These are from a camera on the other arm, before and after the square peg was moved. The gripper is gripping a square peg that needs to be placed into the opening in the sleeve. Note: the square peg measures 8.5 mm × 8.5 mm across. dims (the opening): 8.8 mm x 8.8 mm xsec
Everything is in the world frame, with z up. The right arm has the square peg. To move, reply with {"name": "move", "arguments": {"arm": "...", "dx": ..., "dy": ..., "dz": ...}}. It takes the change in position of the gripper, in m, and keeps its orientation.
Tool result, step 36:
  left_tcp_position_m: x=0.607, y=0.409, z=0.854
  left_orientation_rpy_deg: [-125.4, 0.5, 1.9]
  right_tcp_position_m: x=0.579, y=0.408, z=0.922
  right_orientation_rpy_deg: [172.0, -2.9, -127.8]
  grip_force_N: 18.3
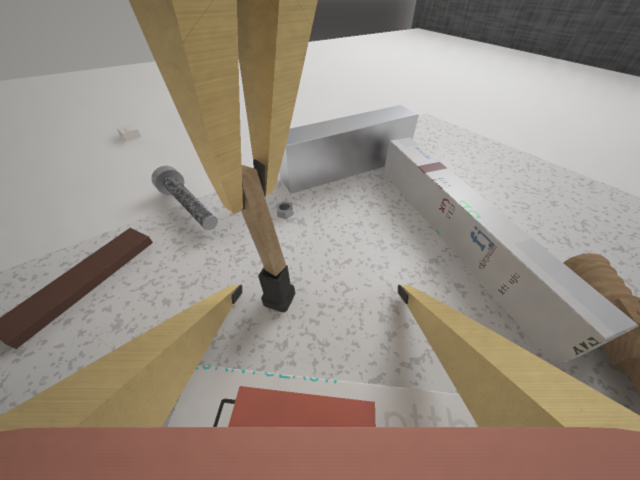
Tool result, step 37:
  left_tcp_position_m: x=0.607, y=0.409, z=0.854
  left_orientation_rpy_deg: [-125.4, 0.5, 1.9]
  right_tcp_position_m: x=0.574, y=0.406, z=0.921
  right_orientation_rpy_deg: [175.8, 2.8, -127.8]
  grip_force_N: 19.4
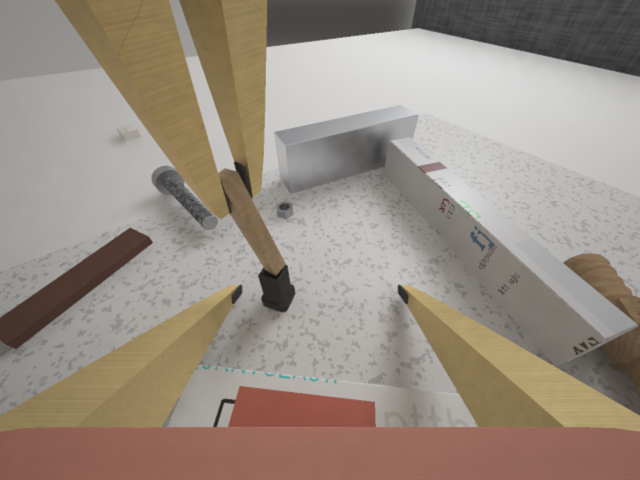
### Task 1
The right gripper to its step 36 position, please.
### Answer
{"name": "move", "arguments": {"arm": "right", "dx": 0.005, "dy": 0.002, "dz": 0.001}}
